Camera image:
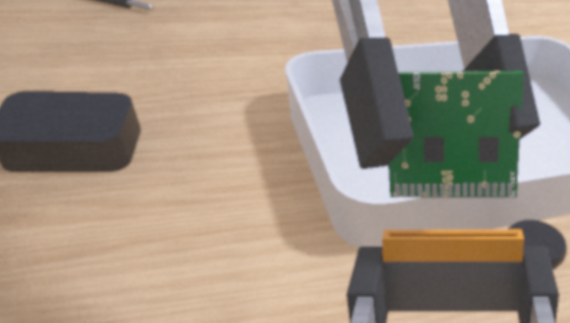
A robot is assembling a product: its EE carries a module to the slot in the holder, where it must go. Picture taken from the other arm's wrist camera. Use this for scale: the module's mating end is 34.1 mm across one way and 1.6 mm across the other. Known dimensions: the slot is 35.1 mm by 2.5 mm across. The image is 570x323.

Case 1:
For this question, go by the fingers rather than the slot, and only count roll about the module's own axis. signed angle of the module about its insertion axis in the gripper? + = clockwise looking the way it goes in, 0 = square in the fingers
+27°
